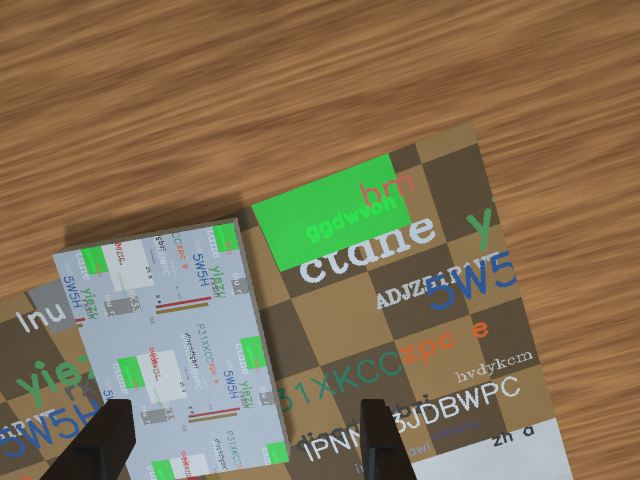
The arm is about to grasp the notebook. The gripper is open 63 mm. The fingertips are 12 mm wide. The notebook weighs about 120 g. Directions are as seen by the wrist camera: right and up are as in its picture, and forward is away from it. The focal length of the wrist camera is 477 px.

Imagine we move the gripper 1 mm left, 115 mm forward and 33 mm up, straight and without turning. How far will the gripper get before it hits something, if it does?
About 108 mm

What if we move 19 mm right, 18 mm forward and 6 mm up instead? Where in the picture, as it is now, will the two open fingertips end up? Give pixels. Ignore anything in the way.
(215, 382) and (414, 381)

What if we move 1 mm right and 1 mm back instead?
(138, 422) and (365, 422)

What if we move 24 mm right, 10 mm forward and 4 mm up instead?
(228, 394) and (438, 394)

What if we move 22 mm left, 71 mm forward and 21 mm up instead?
(147, 309) and (294, 309)
